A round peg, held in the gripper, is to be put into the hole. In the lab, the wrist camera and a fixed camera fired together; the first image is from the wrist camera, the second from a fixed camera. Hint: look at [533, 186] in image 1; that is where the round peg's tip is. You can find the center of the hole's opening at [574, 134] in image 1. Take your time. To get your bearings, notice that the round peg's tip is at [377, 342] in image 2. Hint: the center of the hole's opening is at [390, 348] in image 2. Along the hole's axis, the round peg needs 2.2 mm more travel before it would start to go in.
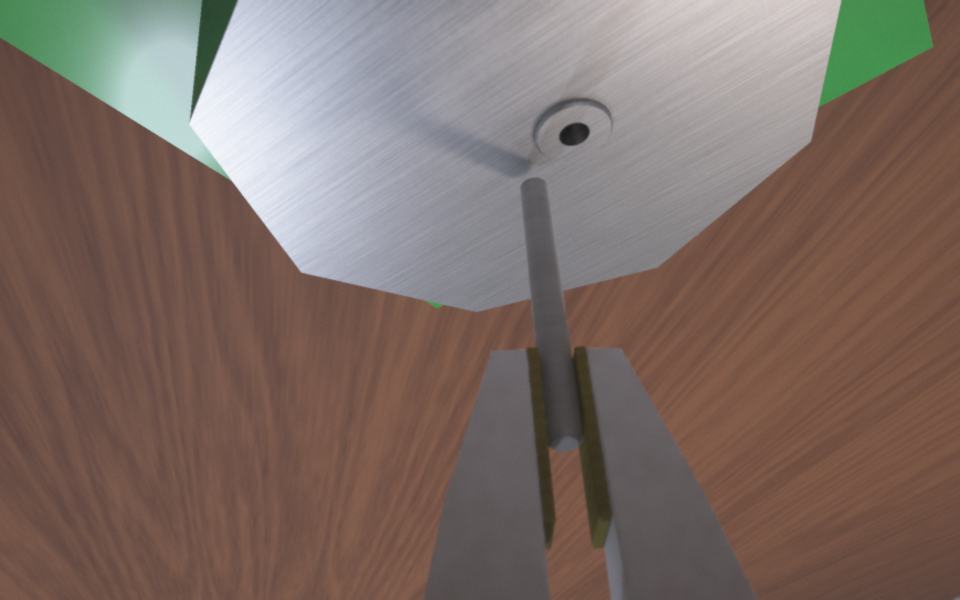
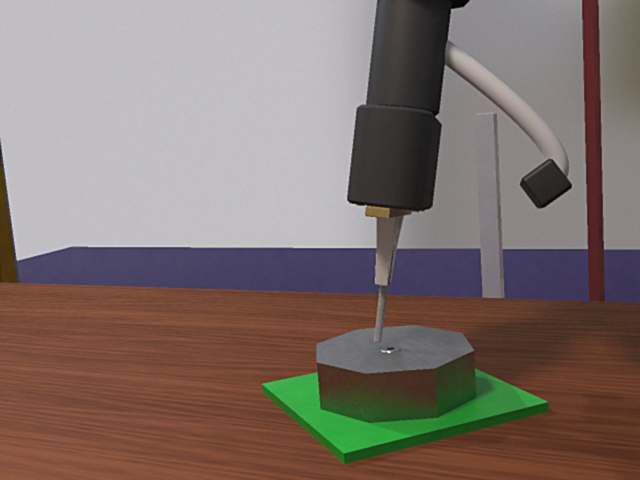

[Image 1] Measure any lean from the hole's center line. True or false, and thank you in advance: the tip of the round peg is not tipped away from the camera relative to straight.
False

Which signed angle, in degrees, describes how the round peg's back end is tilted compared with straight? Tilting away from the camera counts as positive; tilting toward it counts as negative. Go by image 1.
-11°

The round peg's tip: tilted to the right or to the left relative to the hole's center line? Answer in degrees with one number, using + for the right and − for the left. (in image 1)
4

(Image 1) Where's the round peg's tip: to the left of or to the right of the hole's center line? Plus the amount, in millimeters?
left, 9 mm

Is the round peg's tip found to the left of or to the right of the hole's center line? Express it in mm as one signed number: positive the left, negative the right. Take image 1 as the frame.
9

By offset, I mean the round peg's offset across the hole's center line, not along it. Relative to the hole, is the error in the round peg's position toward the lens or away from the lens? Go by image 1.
Away from the lens
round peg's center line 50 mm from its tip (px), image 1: [561, 415]
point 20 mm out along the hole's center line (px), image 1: [601, 222]
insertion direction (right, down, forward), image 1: [-0.14, -0.82, 0.55]
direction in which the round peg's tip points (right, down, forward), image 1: [-0.03, -0.73, 0.68]
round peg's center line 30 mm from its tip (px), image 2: [382, 299]
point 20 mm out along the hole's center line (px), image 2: [388, 319]
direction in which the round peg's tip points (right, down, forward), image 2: [-0.10, 0.99, 0.08]
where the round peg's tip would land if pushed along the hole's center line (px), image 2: [377, 345]
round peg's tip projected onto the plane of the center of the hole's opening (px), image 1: [531, 177]
